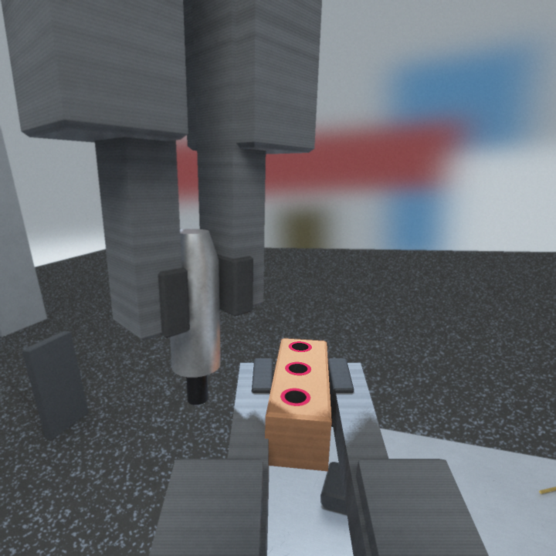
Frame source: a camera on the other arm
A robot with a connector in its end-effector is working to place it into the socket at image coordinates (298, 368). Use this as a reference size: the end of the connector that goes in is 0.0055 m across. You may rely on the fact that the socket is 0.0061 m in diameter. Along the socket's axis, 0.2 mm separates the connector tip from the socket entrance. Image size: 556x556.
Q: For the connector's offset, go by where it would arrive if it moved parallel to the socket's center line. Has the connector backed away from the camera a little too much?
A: No

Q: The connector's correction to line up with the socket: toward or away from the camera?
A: Away

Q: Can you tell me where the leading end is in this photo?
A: [197, 401]

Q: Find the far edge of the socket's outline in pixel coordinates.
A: [297, 363]

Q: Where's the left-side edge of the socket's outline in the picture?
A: [288, 368]

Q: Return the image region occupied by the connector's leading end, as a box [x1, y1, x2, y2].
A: [190, 397, 205, 405]

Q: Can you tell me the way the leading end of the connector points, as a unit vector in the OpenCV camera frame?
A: [-0.03, 0.96, 0.27]

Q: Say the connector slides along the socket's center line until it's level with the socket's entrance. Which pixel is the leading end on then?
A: [197, 402]

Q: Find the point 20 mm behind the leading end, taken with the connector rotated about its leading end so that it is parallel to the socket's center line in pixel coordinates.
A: [194, 332]

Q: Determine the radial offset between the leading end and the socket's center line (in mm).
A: 33
